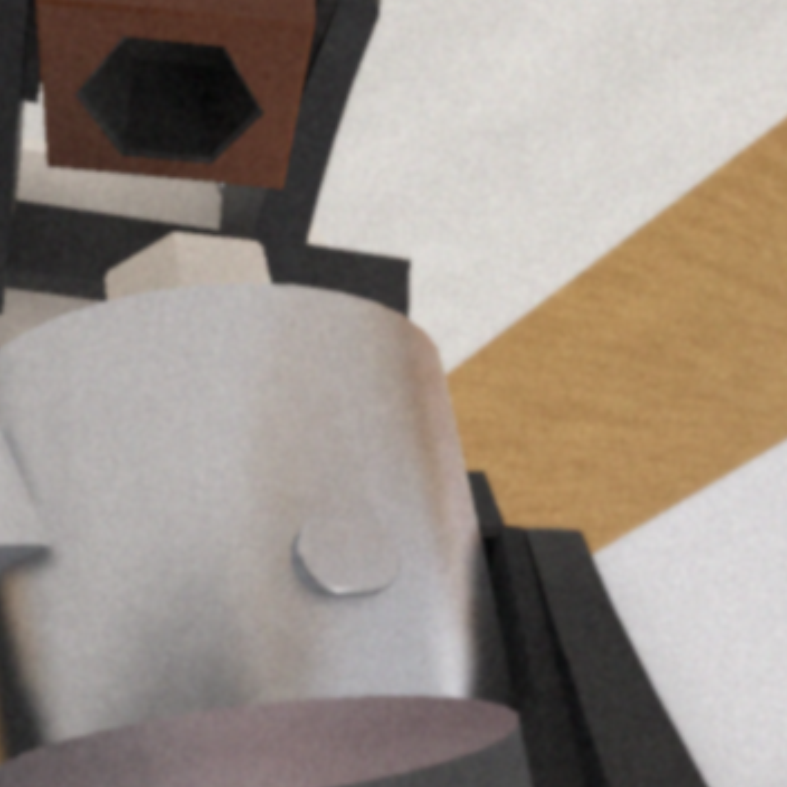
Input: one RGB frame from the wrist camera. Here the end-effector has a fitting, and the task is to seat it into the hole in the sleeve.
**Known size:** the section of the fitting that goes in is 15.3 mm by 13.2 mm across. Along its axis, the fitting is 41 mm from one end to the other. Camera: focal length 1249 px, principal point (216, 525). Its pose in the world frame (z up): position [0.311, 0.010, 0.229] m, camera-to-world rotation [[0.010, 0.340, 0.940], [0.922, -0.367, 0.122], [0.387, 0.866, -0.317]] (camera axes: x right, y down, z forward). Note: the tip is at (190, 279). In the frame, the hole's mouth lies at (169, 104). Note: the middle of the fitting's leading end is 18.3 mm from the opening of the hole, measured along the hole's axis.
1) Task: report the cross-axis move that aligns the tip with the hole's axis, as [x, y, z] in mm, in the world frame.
[-1.2, -2.6, -1.3]
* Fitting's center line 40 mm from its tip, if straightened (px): (157, 738)
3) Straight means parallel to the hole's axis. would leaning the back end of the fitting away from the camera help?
no
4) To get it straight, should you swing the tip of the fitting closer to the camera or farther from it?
farther
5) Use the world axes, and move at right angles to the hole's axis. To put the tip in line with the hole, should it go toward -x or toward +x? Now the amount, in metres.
-x, 0.001 m
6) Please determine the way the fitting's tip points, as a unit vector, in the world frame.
[0.02, 0.27, -0.96]
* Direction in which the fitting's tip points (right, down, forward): [-0.12, -0.92, 0.36]
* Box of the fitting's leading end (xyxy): [111, 233, 266, 320]
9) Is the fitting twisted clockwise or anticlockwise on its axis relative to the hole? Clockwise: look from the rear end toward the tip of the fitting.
Clockwise
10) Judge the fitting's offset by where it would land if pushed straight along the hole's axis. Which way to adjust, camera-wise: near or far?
Near.
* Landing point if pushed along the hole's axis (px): (202, 114)
